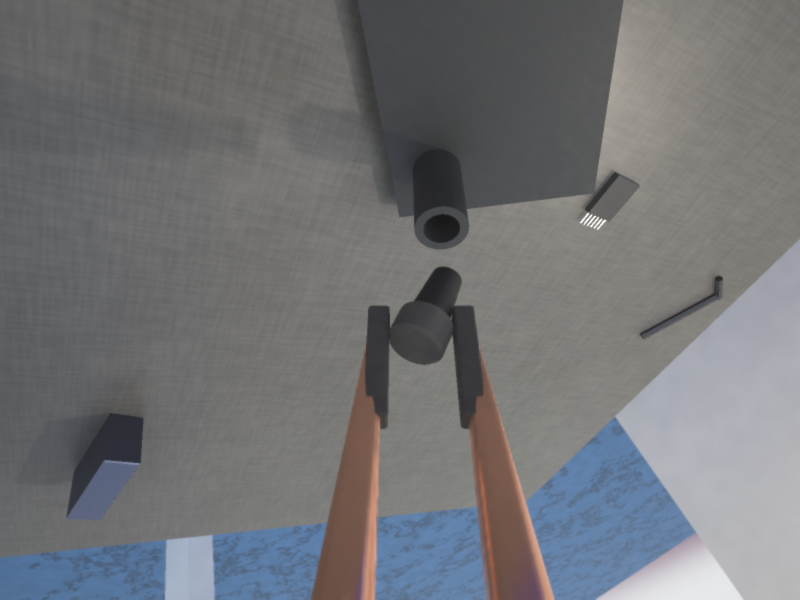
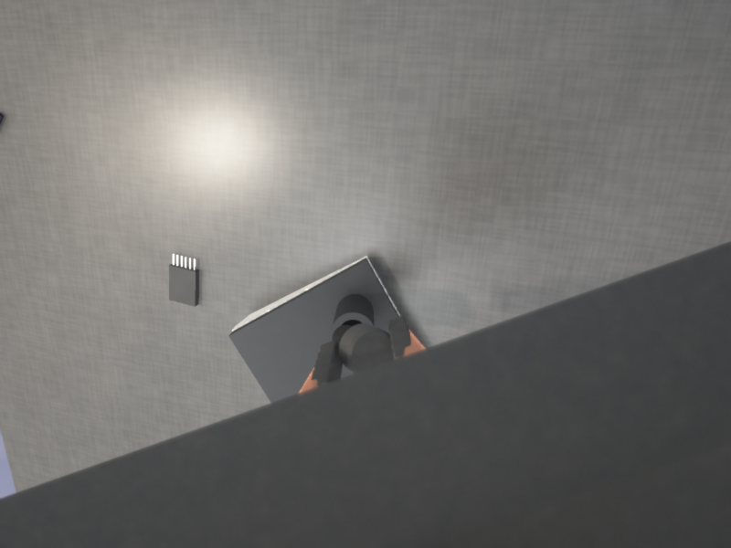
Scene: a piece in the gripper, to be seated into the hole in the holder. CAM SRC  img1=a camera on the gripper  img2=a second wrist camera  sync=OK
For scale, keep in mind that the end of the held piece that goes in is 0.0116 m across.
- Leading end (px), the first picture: (446, 278)
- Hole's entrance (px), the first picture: (441, 228)
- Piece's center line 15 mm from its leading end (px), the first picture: (430, 312)
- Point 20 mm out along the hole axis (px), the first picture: (445, 272)
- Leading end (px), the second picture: (344, 338)
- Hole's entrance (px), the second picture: (352, 333)
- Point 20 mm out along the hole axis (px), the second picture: (351, 350)
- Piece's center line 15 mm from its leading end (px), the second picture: (358, 346)
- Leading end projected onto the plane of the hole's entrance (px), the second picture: (346, 323)
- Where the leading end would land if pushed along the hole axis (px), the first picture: (443, 240)

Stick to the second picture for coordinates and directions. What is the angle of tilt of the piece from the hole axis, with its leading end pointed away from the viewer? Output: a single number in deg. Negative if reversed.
+10

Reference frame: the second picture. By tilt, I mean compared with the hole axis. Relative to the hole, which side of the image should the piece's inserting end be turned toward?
Right

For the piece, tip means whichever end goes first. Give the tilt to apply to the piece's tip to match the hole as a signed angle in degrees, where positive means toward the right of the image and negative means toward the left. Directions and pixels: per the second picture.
+20°

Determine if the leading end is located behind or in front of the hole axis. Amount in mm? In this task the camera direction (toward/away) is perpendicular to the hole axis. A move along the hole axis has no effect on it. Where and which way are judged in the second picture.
3.8 mm in front

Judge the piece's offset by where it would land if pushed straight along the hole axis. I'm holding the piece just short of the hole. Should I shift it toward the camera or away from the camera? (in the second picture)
I should shift it away from the camera.
